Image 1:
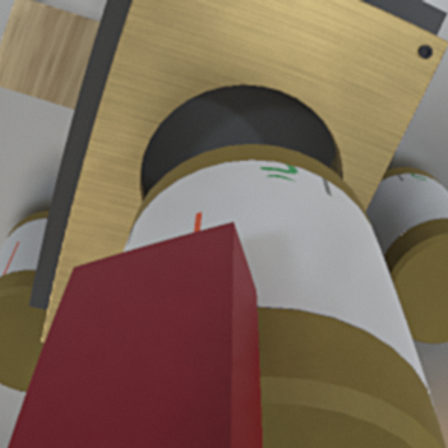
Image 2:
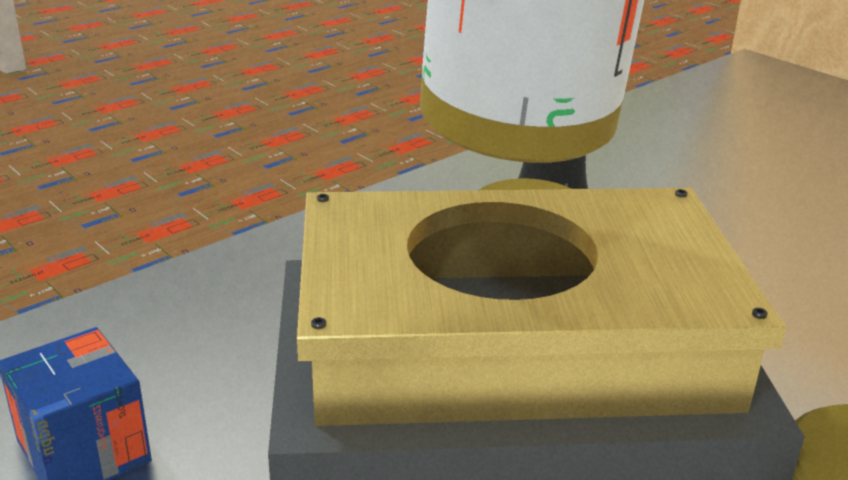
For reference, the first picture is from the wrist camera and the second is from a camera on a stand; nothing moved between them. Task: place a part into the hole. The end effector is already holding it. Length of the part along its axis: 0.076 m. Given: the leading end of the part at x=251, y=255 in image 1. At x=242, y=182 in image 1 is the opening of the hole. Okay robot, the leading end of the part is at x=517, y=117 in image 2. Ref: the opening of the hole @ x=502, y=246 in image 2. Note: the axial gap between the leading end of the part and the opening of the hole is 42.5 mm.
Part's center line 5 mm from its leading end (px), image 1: x=251, y=267
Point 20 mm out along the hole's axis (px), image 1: x=248, y=211
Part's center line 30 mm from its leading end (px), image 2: x=532, y=14
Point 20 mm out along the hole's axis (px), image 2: x=506, y=187
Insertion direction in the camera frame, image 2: [-0.02, 0.86, 0.51]
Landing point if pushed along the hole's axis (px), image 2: x=506, y=248
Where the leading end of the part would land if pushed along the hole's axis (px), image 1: x=237, y=185
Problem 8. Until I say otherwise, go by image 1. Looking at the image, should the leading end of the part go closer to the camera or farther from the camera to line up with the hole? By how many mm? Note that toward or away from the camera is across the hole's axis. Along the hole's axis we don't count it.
Closer, 0.5 mm
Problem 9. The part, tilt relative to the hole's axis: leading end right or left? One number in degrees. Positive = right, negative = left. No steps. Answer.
5
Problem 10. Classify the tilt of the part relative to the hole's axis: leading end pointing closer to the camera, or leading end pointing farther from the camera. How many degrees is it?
0°
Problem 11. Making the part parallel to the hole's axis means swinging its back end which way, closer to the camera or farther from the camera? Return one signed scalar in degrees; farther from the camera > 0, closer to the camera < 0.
0
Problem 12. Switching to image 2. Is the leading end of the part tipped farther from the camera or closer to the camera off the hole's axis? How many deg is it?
Farther, 3°
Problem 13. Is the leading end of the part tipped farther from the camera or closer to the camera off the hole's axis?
Farther
